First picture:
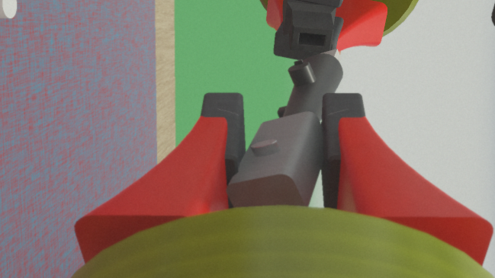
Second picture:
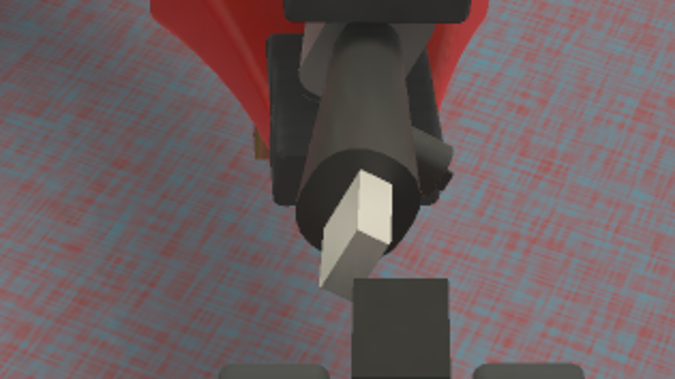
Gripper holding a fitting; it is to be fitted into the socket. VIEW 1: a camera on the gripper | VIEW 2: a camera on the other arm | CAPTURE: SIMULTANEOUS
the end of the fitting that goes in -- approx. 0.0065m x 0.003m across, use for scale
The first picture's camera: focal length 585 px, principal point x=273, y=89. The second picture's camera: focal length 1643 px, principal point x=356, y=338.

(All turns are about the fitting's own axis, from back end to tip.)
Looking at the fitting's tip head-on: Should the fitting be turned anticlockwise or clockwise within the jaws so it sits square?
anticlockwise

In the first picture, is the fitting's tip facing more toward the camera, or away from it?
away

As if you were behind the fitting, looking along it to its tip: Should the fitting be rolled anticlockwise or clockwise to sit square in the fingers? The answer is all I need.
clockwise

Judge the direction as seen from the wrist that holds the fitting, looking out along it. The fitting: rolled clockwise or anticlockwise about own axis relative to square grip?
anticlockwise

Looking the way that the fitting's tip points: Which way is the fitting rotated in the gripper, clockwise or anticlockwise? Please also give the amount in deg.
anticlockwise, 23 degrees
